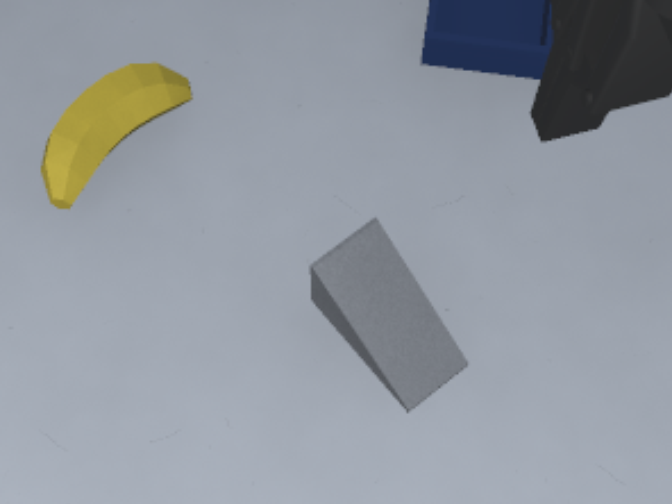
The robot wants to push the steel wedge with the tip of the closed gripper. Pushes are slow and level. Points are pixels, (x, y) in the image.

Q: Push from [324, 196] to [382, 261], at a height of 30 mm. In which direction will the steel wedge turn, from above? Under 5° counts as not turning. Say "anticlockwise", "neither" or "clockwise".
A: clockwise
